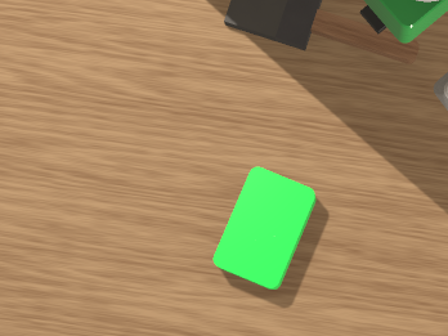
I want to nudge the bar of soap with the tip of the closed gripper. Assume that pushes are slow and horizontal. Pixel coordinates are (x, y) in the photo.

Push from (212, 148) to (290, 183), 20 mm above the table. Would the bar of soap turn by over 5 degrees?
Yes.
